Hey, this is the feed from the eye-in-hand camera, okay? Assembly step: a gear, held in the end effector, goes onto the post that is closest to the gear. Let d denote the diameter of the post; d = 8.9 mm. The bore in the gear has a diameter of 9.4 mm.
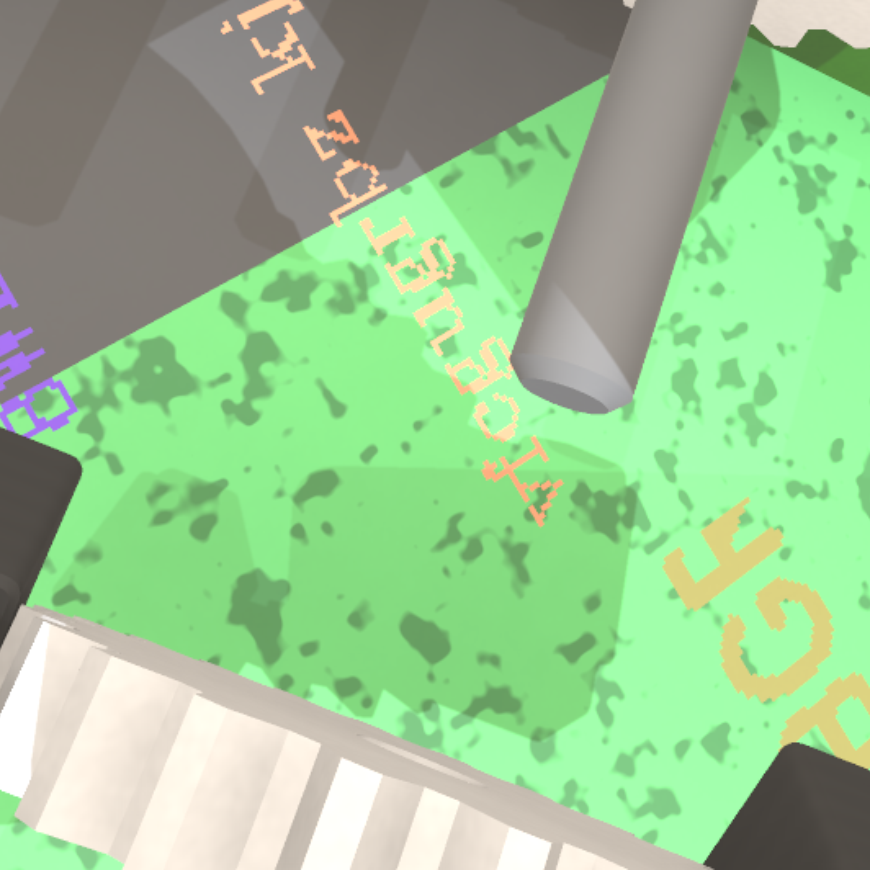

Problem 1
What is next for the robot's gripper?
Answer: Move the gear 1 mm right and 4 mm toward the camera. Then slide it straight on.
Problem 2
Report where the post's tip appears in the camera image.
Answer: [564, 396]
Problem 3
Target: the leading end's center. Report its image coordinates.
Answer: [422, 760]
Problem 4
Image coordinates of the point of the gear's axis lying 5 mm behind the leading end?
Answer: [395, 840]
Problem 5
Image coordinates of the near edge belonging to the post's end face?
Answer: [567, 386]
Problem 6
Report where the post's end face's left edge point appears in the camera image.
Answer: [520, 381]
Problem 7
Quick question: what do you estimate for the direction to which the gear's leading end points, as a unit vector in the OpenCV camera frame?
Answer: [0.35, -0.88, 0.33]
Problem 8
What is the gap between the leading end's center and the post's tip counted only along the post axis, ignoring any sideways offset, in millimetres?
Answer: 25 mm
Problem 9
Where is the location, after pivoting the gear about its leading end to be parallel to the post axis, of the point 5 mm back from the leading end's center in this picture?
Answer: [395, 840]
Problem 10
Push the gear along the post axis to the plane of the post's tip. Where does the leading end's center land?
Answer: [544, 401]
